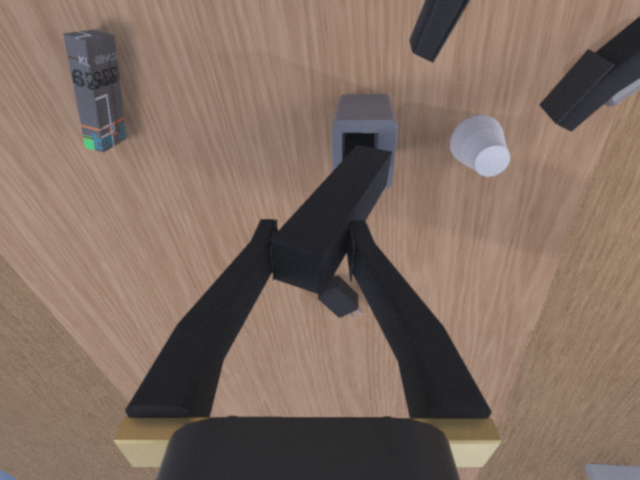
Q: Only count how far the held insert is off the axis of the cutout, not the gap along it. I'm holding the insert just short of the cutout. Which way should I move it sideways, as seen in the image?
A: Left.

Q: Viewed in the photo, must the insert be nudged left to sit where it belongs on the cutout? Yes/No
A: Yes

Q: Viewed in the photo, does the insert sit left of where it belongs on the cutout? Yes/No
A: No

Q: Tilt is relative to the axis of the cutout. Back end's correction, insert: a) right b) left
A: a

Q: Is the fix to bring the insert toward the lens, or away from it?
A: Toward the lens, 3.7 mm.

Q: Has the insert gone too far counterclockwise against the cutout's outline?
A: No
